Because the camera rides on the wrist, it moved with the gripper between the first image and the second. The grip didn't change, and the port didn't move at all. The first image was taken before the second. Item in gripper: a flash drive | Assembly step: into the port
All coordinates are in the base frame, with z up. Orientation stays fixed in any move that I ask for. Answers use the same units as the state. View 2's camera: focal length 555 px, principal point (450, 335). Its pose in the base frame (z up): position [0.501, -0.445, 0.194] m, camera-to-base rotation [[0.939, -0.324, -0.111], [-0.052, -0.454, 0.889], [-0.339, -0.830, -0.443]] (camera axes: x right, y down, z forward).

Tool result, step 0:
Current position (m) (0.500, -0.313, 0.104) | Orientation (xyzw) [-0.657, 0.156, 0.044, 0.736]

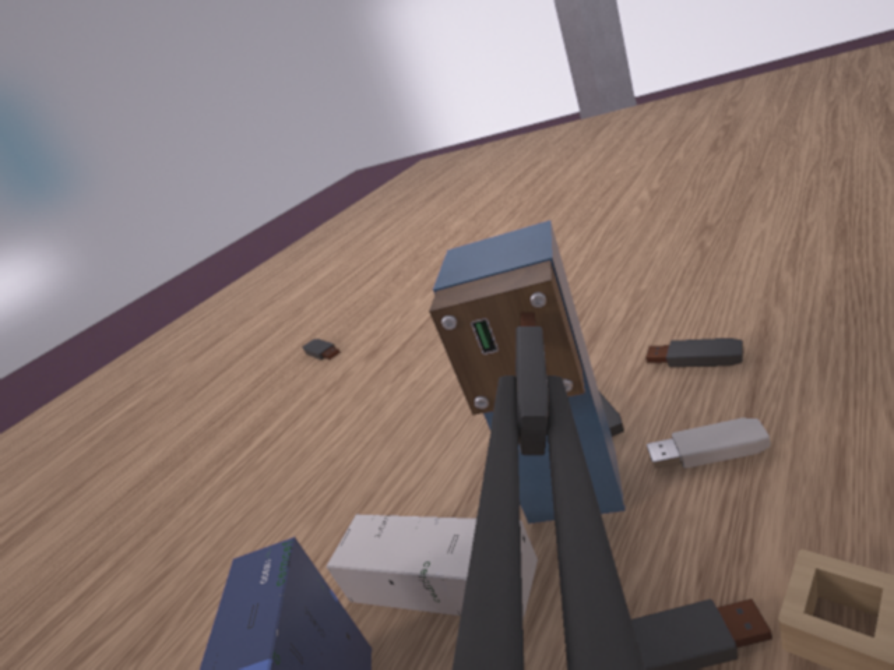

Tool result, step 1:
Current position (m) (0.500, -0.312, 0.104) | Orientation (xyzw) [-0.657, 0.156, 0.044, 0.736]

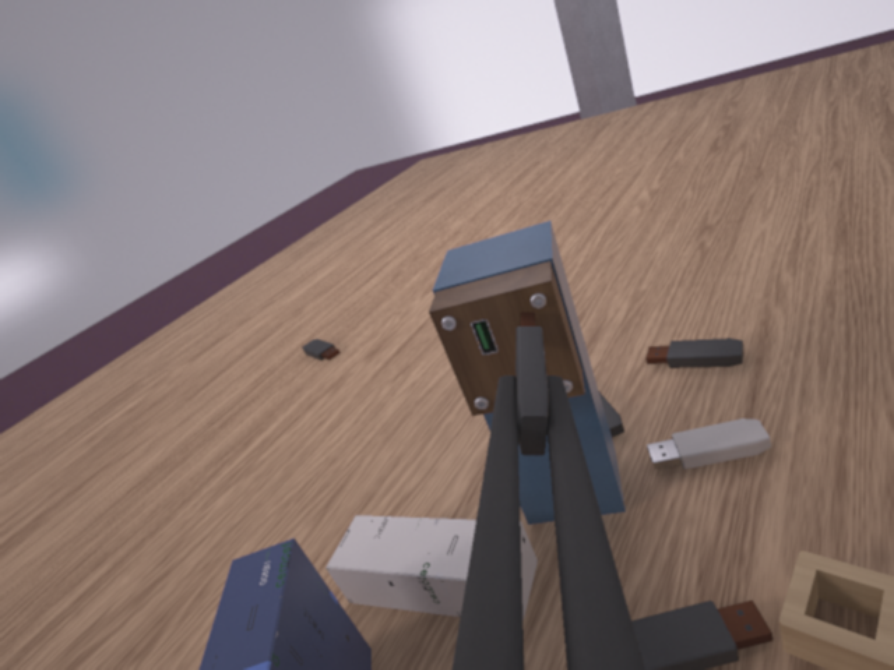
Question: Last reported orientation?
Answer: [-0.657, 0.156, 0.044, 0.736]
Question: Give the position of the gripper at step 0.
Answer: (0.500, -0.313, 0.104)
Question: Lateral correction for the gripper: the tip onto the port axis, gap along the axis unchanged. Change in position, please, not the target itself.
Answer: (-0.015, 0.003, -0.001)
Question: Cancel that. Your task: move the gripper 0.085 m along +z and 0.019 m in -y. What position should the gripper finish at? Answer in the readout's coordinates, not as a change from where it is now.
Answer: (0.500, -0.331, 0.189)
